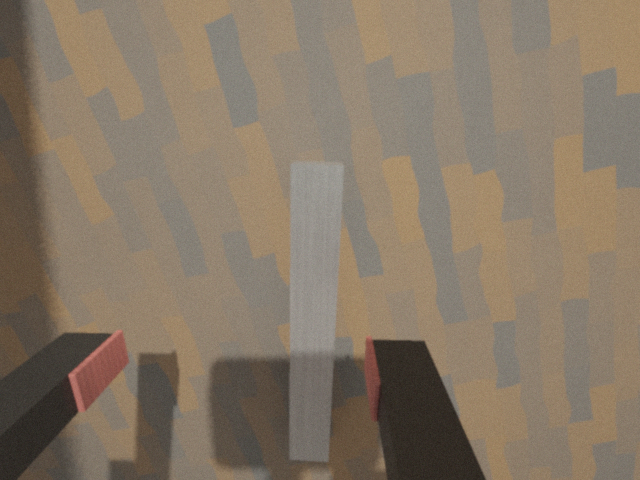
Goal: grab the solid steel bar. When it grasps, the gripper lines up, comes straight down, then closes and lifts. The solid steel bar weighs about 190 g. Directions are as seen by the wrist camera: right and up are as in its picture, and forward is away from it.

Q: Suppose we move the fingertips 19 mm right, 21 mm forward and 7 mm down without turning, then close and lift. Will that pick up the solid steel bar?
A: No.

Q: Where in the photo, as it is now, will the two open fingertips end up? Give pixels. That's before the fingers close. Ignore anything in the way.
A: (216, 346) and (412, 351)

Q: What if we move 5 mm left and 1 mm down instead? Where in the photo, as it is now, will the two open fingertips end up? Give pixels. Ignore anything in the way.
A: (110, 349) and (347, 355)

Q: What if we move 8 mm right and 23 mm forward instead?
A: (187, 324) and (378, 329)

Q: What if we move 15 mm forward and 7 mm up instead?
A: (152, 309) and (358, 313)

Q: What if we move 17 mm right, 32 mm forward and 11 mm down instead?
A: (220, 349) and (399, 353)

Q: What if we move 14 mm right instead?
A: (175, 345) and (415, 351)
